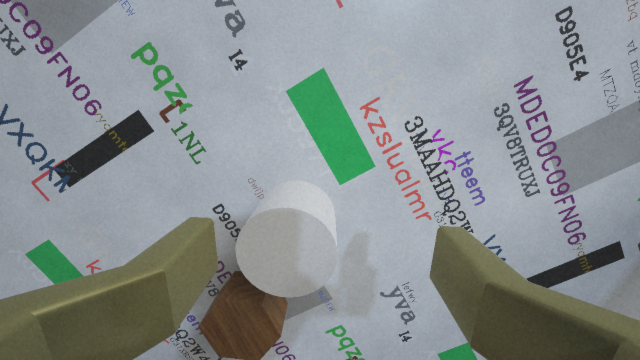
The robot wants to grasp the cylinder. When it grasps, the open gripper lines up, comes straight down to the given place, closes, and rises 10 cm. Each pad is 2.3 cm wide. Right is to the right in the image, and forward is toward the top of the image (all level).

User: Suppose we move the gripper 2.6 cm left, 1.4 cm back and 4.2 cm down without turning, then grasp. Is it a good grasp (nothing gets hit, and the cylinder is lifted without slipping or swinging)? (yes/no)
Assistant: yes

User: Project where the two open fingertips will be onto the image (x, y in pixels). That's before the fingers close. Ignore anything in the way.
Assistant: [204, 228] and [352, 233]

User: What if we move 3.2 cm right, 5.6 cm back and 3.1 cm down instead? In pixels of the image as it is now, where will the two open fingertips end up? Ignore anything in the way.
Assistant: [308, 306] and [457, 313]

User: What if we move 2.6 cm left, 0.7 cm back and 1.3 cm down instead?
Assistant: [172, 244] and [359, 251]

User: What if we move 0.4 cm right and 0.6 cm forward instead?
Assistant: [224, 231] and [445, 239]

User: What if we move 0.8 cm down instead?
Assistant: [224, 234] and [425, 242]
